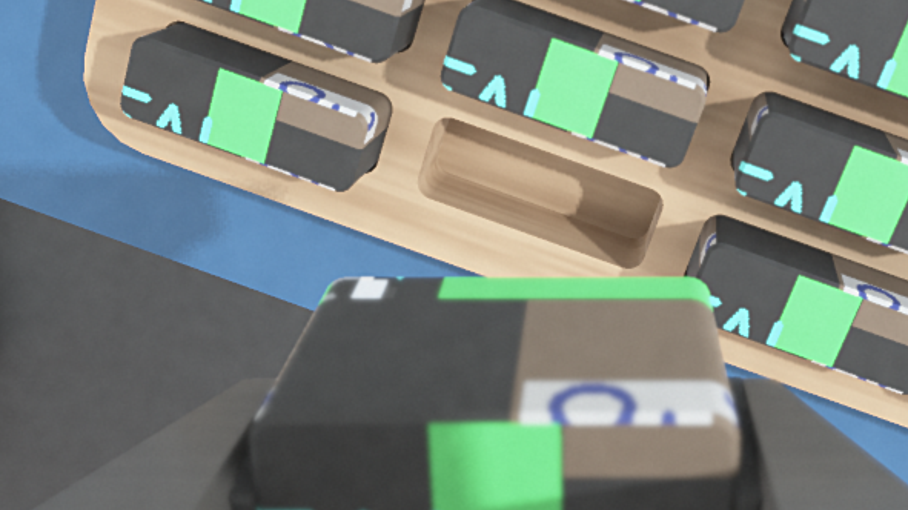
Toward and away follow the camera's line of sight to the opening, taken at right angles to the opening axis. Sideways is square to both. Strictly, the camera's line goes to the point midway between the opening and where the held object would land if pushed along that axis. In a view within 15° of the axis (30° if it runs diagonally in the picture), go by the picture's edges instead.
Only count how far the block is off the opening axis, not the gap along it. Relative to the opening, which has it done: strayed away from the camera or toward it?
toward
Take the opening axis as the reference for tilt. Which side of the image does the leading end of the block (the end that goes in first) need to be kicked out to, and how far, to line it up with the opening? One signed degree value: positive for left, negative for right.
-6.3°
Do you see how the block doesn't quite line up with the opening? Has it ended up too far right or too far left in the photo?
It's ended up too far right.
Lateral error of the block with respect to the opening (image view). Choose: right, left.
Right
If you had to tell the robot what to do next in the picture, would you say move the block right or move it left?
I'd say move it left.
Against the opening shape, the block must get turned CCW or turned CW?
CW
